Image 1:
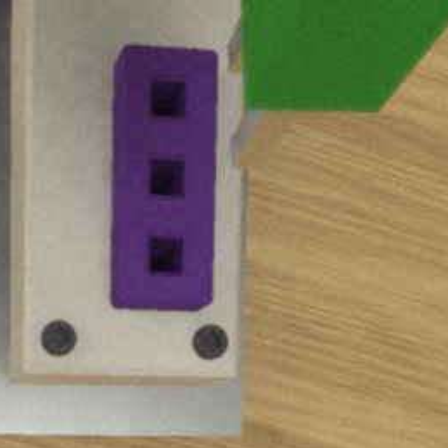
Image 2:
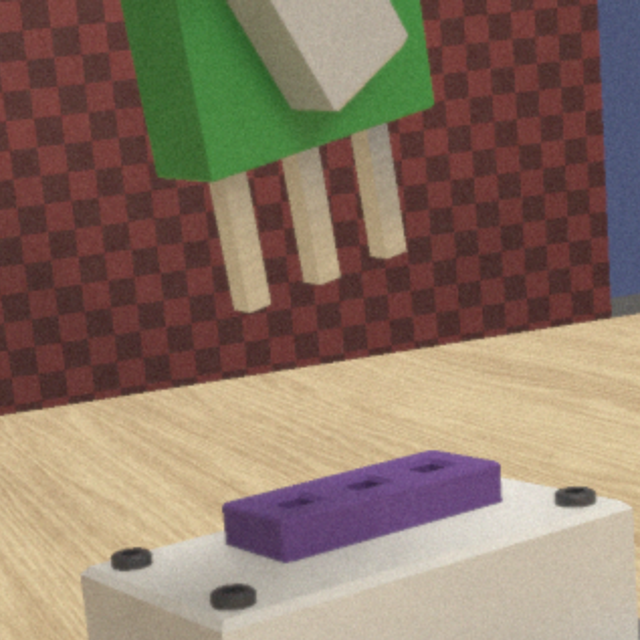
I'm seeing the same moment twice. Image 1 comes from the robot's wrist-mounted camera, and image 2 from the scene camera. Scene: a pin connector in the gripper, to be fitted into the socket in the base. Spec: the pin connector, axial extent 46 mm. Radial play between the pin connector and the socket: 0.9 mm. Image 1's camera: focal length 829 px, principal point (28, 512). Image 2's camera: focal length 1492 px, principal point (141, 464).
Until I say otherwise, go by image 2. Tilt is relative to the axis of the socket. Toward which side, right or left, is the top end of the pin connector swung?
left

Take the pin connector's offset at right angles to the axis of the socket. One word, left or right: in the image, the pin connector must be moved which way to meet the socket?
right

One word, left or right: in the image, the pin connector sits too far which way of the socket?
left

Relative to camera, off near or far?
Near

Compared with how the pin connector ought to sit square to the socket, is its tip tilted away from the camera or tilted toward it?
Away from the camera

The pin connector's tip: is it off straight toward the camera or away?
Away, by 9.5°.

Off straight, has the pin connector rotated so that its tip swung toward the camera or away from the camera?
Away from the camera
